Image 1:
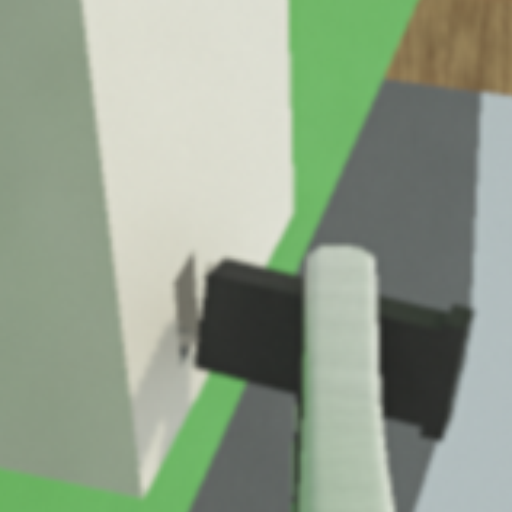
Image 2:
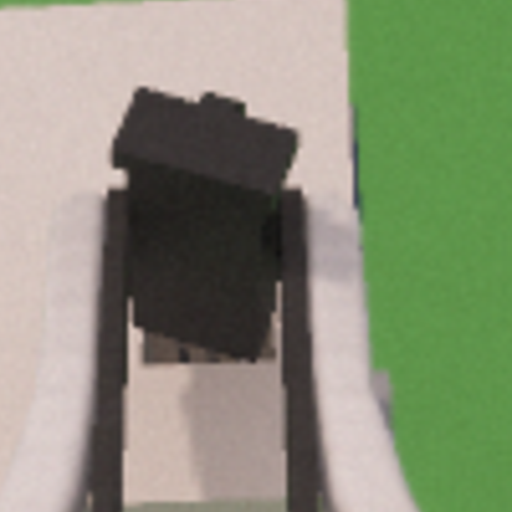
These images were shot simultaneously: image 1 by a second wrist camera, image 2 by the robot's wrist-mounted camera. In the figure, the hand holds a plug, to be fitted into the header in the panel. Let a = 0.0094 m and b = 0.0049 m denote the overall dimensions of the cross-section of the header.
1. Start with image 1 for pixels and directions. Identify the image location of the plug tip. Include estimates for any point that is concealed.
[206, 311]

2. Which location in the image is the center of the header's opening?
[187, 308]

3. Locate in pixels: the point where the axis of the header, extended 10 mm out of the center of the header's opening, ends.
[297, 328]

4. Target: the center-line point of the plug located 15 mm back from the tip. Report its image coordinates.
[373, 354]

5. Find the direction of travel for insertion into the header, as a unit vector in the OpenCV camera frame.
[-0.96, -0.17, 0.22]

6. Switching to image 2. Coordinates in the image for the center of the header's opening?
[208, 332]

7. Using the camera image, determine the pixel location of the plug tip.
[204, 321]

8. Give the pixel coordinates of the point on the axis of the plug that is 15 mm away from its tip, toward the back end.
[205, 206]

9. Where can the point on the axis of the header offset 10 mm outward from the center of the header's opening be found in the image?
[195, 260]

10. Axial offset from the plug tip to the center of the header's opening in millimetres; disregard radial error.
2 mm

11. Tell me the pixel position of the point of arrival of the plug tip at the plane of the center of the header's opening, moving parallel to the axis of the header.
[207, 334]

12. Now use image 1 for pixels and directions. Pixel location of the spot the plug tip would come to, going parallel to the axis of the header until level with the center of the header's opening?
[186, 308]

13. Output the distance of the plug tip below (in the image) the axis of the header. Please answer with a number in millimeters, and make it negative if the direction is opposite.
0

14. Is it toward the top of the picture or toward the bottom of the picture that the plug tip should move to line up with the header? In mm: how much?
0 mm

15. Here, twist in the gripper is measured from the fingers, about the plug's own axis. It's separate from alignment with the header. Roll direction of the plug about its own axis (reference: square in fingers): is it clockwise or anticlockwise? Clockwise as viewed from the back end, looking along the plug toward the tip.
clockwise

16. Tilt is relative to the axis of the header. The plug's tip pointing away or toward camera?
toward

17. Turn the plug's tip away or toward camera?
away

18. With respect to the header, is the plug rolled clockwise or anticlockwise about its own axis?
clockwise

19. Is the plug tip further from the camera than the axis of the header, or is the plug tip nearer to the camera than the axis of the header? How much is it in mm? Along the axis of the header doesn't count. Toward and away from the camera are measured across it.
0 mm

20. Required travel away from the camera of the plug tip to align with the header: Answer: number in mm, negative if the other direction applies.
0
